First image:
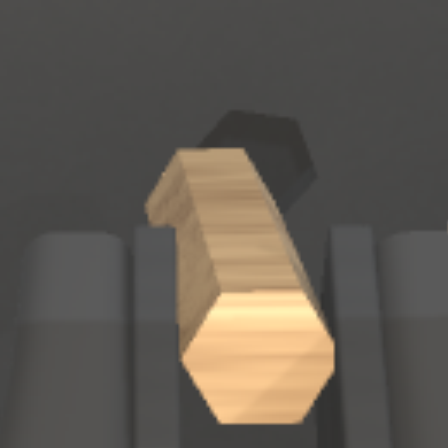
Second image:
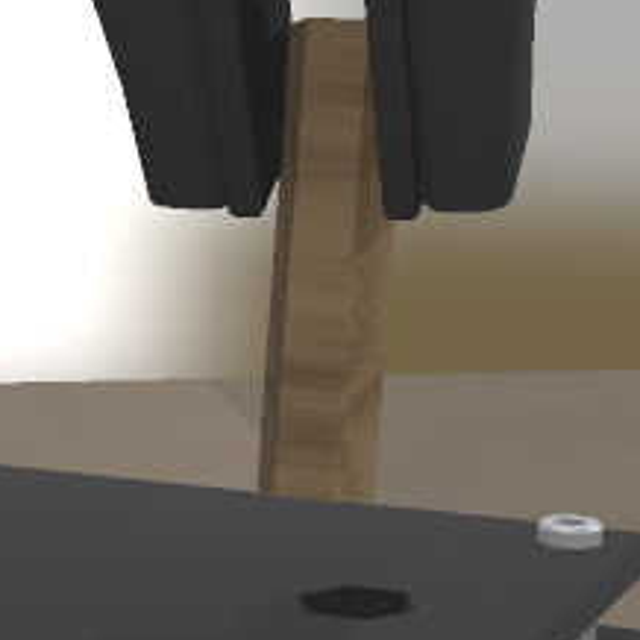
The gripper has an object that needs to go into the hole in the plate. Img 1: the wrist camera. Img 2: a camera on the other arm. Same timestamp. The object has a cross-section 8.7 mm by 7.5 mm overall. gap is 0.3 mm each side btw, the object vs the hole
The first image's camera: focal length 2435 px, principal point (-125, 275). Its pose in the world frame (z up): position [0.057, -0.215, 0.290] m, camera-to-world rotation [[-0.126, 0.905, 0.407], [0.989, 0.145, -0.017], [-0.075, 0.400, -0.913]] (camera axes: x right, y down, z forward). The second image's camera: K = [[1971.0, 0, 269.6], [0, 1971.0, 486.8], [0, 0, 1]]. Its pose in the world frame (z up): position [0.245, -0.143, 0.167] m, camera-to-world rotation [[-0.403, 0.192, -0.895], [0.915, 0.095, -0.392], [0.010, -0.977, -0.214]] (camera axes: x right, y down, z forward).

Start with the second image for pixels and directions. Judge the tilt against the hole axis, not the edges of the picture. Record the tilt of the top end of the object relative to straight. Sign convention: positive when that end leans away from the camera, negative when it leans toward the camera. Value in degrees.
7°
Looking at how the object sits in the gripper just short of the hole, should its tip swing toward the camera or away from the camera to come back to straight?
Its tip should swing 7° away from the camera.
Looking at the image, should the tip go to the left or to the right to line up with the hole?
Right
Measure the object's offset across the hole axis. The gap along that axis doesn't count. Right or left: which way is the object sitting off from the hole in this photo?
left
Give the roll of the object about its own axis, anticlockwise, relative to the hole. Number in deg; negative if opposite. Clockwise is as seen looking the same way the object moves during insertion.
9
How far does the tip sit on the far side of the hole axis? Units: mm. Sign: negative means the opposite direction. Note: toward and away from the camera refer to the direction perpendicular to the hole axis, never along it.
1
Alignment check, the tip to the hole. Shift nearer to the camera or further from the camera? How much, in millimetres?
1 mm nearer
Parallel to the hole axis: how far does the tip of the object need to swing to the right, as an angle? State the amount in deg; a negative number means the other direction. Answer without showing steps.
3
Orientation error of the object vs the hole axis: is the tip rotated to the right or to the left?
Left
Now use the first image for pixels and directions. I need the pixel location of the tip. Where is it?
(209, 203)
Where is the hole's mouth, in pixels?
(252, 167)
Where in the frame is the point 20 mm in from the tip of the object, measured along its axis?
(237, 288)
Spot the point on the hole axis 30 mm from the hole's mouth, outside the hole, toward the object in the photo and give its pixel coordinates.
(286, 350)
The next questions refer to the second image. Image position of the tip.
(314, 494)
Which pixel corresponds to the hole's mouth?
(357, 602)
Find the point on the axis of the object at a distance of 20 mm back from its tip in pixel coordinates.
(335, 216)
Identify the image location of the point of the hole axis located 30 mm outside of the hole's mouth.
(365, 185)
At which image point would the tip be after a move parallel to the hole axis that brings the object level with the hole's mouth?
(313, 597)
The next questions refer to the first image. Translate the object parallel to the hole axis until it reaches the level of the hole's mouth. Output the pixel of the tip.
(204, 162)
